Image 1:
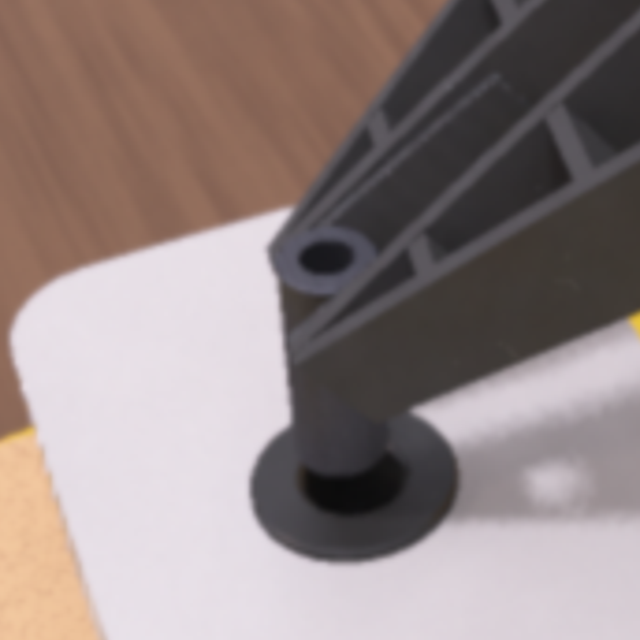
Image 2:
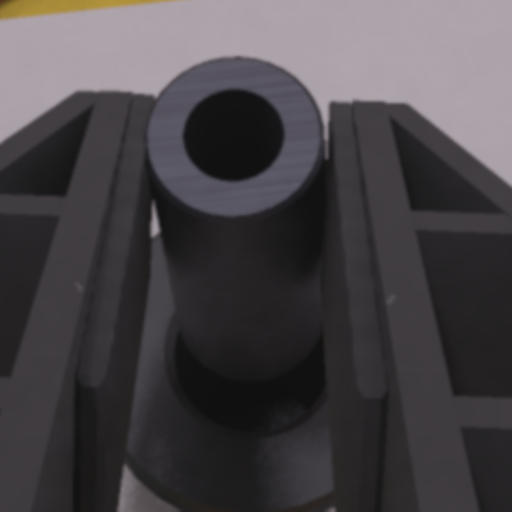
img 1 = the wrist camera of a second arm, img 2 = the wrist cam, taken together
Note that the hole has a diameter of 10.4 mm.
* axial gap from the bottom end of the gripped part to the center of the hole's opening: 4.9 mm
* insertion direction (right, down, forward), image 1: [0.00, 0.61, 0.80]
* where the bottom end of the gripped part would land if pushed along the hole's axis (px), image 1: [345, 475]
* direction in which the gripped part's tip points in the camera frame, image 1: [-0.04, 0.61, 0.79]
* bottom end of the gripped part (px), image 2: [250, 306]
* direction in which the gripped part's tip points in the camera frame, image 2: [0.04, 0.61, 0.79]
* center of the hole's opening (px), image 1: [353, 474]
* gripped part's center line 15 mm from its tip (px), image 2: [240, 205]
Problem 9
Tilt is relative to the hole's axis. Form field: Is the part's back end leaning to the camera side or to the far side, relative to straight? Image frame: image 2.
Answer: The back end leans 2° to the camera side.
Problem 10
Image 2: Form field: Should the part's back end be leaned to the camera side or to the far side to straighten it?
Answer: The back end should be leaned 2° to the far side.
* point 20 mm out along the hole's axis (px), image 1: [333, 326]
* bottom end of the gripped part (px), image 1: [340, 441]
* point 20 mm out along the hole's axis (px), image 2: [241, 207]
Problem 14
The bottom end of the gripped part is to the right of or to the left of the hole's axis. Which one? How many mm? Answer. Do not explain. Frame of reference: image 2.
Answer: right, 0.1 mm
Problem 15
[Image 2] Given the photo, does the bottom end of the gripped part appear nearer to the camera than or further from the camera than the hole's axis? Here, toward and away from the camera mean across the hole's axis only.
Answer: further
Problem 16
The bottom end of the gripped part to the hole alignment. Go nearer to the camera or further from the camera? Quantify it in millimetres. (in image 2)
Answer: nearer, 0.7 mm
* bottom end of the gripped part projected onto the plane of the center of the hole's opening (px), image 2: [253, 337]
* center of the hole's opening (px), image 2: [252, 348]
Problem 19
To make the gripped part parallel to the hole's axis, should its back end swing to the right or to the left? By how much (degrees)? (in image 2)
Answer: right, 1 degree
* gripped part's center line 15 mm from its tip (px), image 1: [332, 328]
